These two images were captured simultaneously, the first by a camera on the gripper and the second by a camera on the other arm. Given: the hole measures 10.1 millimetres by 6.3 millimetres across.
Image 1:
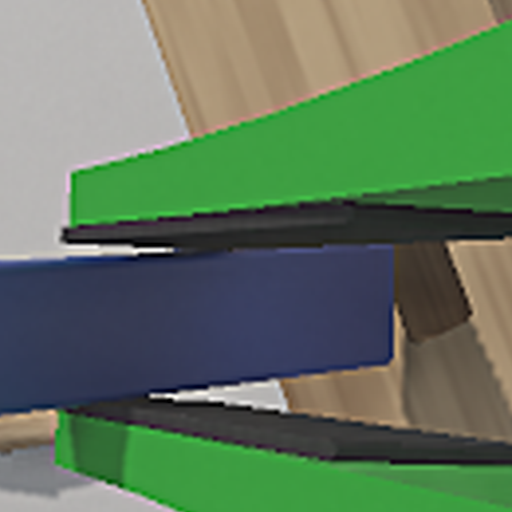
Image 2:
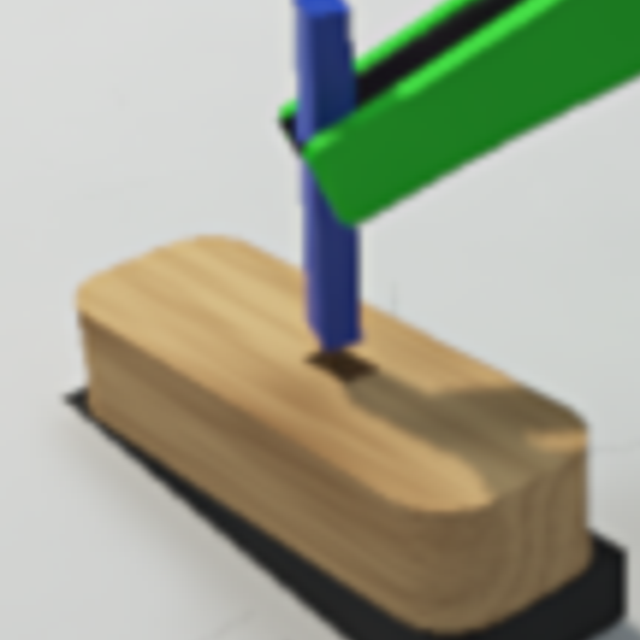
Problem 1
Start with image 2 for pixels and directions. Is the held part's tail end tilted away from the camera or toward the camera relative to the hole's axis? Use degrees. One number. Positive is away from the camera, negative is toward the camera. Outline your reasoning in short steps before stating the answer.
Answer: If it were straight, the held part would be seen about 61° from end-on
It's seen about 62° from end-on
Its tail end leans 62 - 61 = 1° away from the camera, so its tip points toward the camera
So: 1

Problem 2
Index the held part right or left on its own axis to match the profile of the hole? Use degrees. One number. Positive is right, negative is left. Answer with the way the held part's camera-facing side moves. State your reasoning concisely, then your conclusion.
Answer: Across its tip, its midline runs from (313, 334) to (355, 327)
Matched to the hole, that would run from (317, 337) to (351, 324)
So it's rolled about 25° left
So: 25

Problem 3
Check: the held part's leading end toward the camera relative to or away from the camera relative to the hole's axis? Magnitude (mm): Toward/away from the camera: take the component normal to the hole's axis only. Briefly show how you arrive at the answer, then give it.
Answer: Image 2: tip at (334, 330), hole at (341, 363)
Image 1: tip at (360, 303), hole at (420, 275)
Let g be the gap along the axis, d the offset away from image 2's camera, and s the offset to the right in image 2
s ≈ -0.6 mm
In image 2 it looks 4.4 mm out along the axis: 0.87 g + 0.5 d = 4.4
In image 1 it looks 1.8 mm across the axis (down is positive): -0.96 d + 0.29 s = 1.8
Solving: g = 6.2 mm, d = -2.1 mm
So: 2.1 mm toward

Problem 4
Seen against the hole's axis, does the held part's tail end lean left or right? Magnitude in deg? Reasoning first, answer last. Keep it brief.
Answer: Tip at (334, 330)
30 mm back along its center line: (326, 124)
If it were straight, that would be at (316, 126)
The difference has a component of 9.9 px right
At about 7.9 px/mm, that's 9.9 / 7.9 = 1.3 mm
Its tail end leans asin(1.3 / 30) = 2° that way, so its tip points left
So: 2° right
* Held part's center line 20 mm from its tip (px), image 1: (196, 318)
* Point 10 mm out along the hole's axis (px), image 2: (335, 299)
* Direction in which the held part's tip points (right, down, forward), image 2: [0.04, 0.87, 0.49]
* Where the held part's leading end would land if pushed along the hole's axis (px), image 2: (337, 371)
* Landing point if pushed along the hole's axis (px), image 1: (409, 298)
